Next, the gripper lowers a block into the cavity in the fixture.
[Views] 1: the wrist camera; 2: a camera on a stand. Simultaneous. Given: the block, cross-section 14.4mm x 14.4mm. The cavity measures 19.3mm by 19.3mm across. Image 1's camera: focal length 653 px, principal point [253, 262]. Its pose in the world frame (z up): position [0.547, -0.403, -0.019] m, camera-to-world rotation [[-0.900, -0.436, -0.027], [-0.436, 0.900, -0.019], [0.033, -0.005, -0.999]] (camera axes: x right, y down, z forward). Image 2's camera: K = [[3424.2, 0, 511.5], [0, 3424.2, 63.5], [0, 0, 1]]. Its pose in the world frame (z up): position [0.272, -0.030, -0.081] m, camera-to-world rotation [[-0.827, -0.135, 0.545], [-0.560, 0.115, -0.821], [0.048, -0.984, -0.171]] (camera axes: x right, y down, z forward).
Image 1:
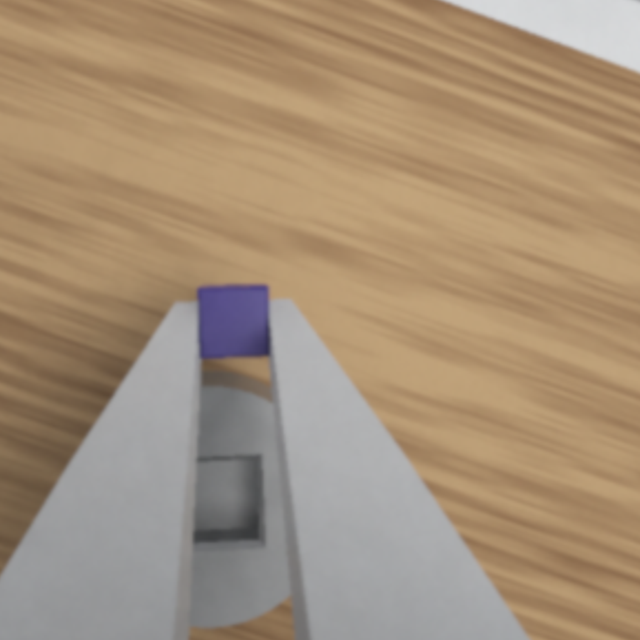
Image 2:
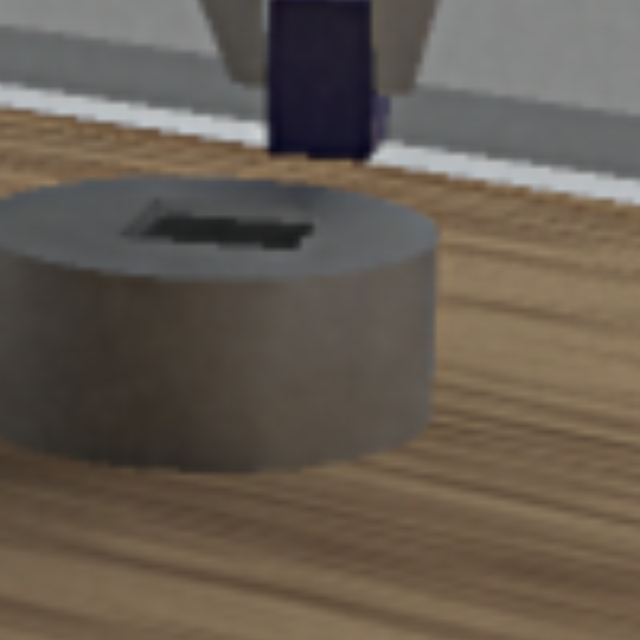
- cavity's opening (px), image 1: [217, 503]
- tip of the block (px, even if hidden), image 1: [233, 314]
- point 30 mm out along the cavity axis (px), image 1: [213, 561]
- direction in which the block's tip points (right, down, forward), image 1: [-0.03, 0.00, 1.00]
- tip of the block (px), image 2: [326, 149]
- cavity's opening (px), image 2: [223, 224]
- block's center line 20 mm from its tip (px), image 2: [332, 3]
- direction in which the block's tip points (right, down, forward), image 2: [-0.05, 0.98, 0.17]
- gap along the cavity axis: 1.1 mm
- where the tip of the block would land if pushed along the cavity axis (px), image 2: [326, 157]
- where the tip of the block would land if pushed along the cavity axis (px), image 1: [233, 314]
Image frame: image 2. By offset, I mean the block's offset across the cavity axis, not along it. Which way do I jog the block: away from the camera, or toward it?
toward
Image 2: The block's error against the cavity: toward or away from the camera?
Away
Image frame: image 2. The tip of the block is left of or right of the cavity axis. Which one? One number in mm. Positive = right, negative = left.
+12.8
